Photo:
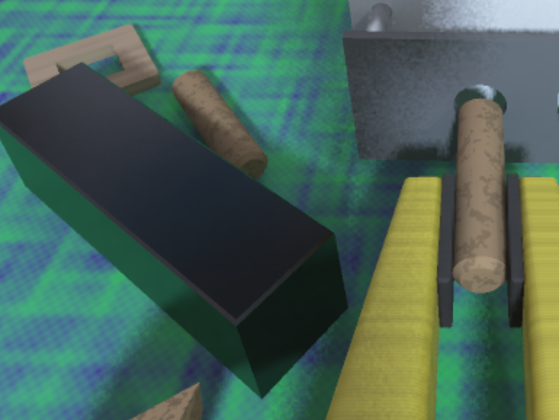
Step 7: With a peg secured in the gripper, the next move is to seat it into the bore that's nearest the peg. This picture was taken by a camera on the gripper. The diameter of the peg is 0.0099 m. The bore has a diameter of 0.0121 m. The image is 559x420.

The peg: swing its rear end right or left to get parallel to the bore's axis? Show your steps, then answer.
Leading end at (480, 110)
30 mm back along its center line: (480, 220)
If it were straight, that would be at (475, 220)
The difference has a component of 4.7 px right
At about 5.28 px/mm, that's 4.7 / 5.28 = 0.9 mm
Its rear end leans asin(0.9 / 30) = 2° that way, so its leading end points left
So: Left
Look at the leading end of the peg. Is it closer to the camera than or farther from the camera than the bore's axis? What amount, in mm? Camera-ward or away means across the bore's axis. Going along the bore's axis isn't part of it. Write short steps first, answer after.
Leading end at (480, 110), bore at (480, 105)
Gap along the axis ≈ 1.9 mm
Pushed straight in, it lands at (480, 105)
Its miss has a component of 0.2 px closer to the camera
Scale that way ≈ 3.27 px/mm
Offset = 0.2 / 3.27 = 0.1 mm
So: 0.1 mm closer
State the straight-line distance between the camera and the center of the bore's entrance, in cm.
16.0 cm
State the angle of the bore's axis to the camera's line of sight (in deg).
43
